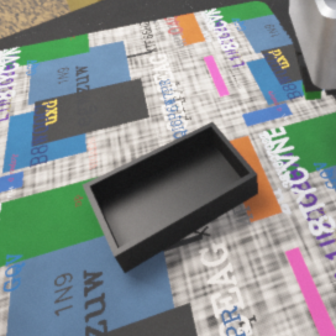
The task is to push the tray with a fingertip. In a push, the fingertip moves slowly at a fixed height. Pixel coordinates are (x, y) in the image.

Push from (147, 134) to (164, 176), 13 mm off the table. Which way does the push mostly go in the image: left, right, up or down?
down

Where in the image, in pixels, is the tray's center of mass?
(174, 192)

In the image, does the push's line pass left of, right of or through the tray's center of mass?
Through it

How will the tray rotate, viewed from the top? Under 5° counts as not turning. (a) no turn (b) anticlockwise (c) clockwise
a
